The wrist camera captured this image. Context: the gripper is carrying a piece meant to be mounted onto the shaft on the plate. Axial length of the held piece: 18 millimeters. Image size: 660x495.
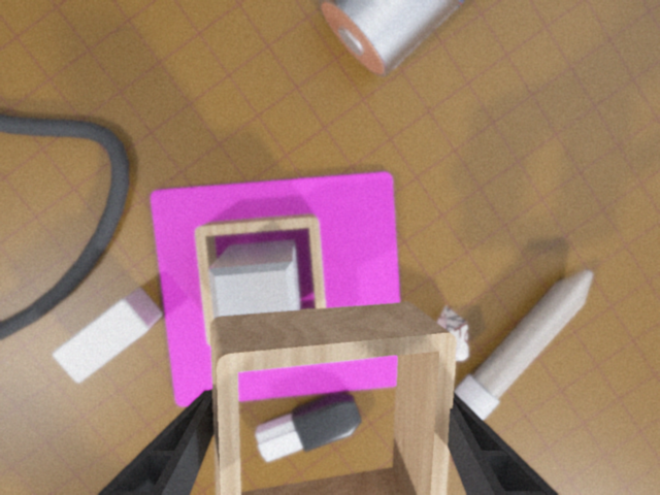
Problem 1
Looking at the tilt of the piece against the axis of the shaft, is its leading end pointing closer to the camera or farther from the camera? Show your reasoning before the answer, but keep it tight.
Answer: Leading end at (316, 404)
10 mm back along its center line: (329, 429)
If it were straight, that would be at (317, 427)
The difference has a component of 2.7 px farther from the camera
At about 5.0 px/mm, that's 2.7 / 5.0 = 0.5 mm
Its rear end leans asin(0.5 / 10) = 3° that way, so its leading end points closer to the camera
Answer: closer
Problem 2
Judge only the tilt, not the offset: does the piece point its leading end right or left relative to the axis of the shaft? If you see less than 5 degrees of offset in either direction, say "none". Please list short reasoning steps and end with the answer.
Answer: Leading end at (316, 404)
10 mm back along its center line: (329, 429)
If it were straight, that would be at (317, 427)
The difference has a component of 11.8 px right
At about 5.26 px/mm, that's 11.8 / 5.26 = 2.2 mm
Its rear end leans asin(2.2 / 10) = 13° that way, so its leading end points left
Answer: left
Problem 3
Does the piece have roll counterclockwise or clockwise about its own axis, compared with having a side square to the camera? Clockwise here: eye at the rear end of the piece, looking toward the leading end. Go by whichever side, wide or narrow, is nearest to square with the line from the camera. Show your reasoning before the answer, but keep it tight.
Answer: Across its leading end, its midline runs from (213, 417) to (409, 392)
Square to the camera, that would run from (223, 455) to (403, 355)
So it's rolled about 24° clockwise
Answer: clockwise
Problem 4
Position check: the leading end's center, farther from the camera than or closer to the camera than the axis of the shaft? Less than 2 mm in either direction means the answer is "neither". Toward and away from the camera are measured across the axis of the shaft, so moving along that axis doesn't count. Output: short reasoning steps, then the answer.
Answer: Leading end at (316, 404), shaft at (253, 307)
Gap along the axis ≈ 40.9 mm
Pushed straight on, it lands at (311, 341)
Its miss has a component of 28.2 px farther from the camera
Scale that way ≈ 3.45 px/mm
Offset = 28.2 / 3.45 = 8.2 mm
Answer: farther
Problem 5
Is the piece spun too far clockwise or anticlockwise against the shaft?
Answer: clockwise
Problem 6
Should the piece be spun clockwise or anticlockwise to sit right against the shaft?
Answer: anticlockwise
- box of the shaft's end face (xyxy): [214, 270, 292, 344]
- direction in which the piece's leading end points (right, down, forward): [-0.27, -0.21, 0.94]
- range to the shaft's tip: 15.1 cm
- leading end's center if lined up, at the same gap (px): (236, 358)
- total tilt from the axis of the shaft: 13 degrees
